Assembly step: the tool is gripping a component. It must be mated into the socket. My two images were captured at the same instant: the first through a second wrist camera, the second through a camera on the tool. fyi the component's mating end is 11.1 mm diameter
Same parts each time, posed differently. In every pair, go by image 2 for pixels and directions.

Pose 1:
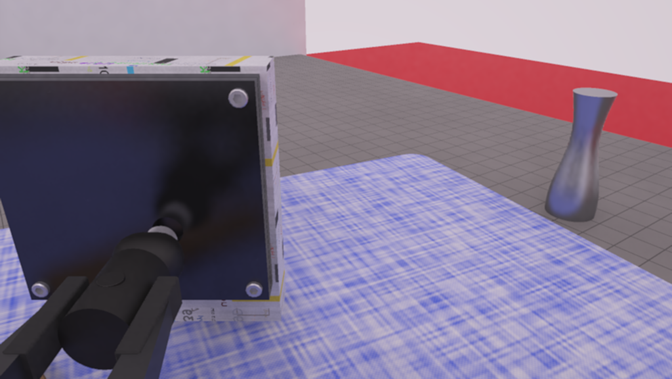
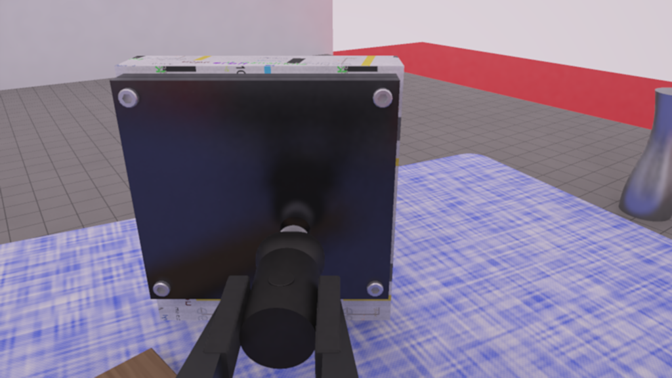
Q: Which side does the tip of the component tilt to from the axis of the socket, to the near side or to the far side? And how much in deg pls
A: 0°
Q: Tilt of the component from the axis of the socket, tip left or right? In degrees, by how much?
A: 0°
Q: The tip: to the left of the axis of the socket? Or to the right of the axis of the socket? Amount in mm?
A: 0 mm
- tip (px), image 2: (294, 237)
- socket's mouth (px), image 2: (295, 230)
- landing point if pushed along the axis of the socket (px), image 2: (295, 230)
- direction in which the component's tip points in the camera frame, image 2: [0.00, -0.41, 0.91]

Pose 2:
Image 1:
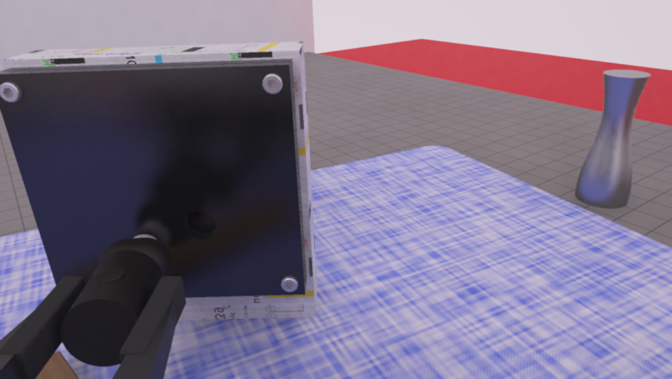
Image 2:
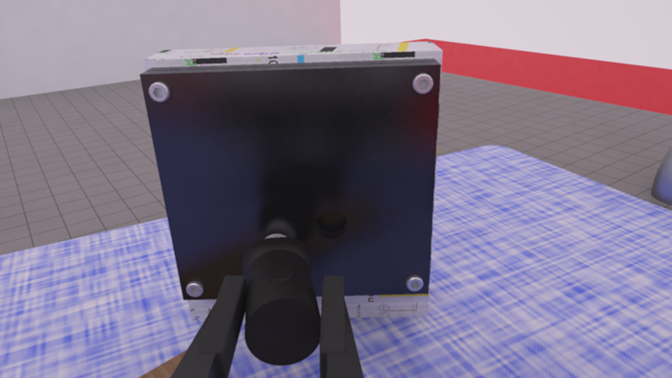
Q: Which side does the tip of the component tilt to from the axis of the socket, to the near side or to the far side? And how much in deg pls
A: far side, 7°
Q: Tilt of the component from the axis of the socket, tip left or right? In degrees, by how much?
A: left, 8°
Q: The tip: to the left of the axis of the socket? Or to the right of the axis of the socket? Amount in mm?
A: left, 19 mm
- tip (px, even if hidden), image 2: (276, 246)
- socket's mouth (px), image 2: (331, 225)
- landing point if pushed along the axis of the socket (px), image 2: (276, 244)
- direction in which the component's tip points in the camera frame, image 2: [-0.15, -0.31, 0.94]

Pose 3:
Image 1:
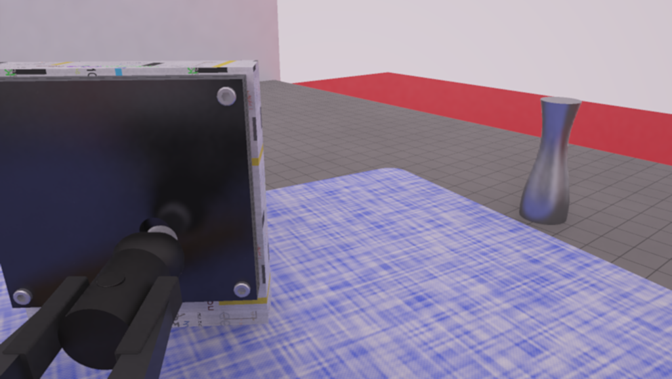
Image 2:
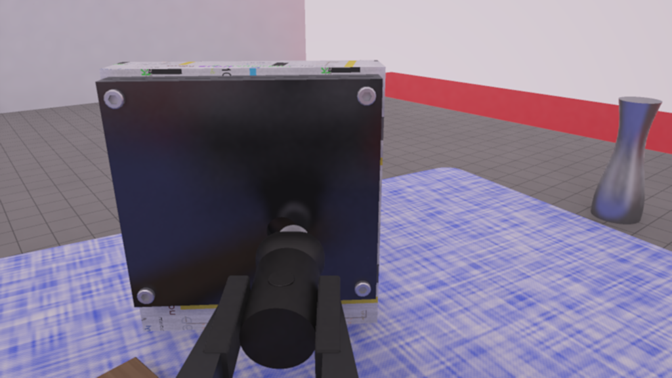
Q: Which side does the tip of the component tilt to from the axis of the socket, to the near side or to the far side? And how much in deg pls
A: near side, 4°
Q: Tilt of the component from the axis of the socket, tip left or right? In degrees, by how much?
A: right, 3°
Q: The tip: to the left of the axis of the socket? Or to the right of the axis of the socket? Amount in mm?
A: right, 4 mm
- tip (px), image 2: (293, 237)
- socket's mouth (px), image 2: (282, 231)
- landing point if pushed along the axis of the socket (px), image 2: (294, 230)
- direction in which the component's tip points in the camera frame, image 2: [0.00, -0.41, 0.91]

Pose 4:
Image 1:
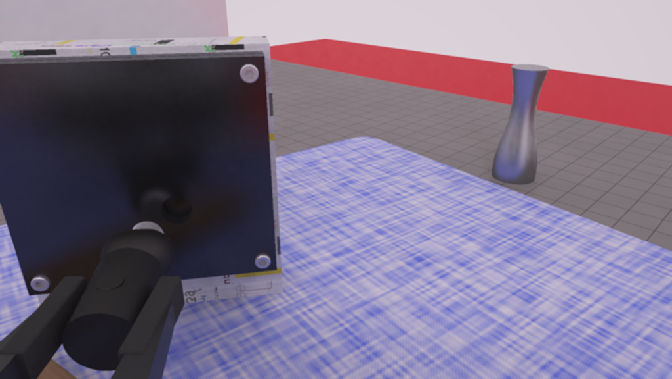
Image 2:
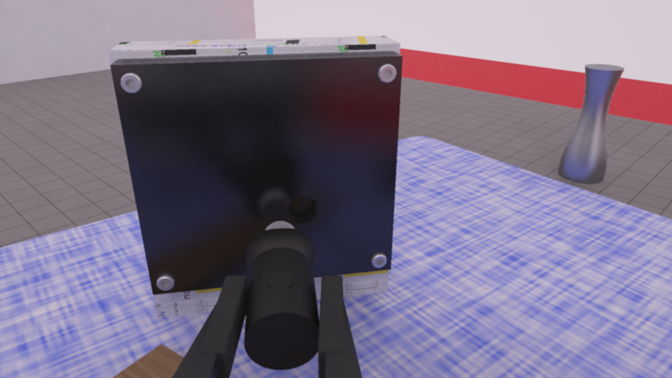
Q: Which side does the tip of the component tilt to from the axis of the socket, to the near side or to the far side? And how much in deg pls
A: near side, 2°
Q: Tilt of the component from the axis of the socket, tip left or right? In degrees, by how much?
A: right, 5°
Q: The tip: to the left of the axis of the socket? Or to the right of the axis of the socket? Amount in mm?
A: left, 10 mm
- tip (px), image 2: (280, 232)
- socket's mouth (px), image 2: (302, 209)
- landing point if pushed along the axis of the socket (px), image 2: (278, 220)
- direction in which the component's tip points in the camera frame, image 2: [-0.11, -0.46, 0.88]
